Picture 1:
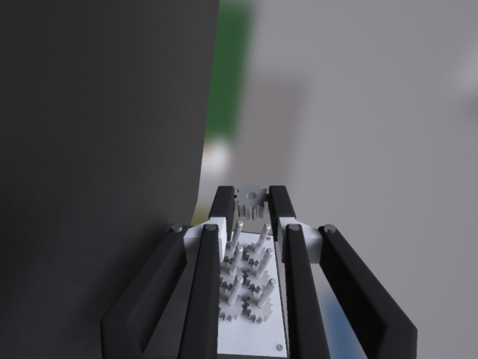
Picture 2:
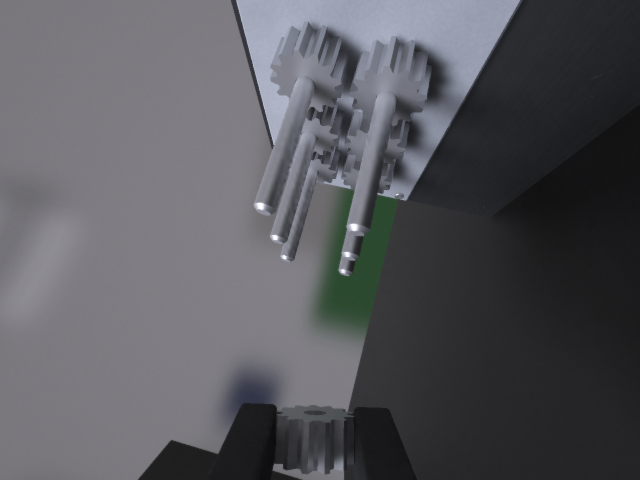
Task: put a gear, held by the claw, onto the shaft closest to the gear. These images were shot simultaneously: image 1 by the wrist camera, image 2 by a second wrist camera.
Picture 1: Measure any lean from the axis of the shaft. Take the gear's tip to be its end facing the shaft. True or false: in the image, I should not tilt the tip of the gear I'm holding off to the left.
False
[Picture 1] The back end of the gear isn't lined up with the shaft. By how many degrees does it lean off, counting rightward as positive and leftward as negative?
-12°
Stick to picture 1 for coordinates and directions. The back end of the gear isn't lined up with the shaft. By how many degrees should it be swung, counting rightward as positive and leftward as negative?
+12°
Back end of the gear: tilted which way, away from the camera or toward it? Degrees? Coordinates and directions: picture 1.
Toward the camera, 3°
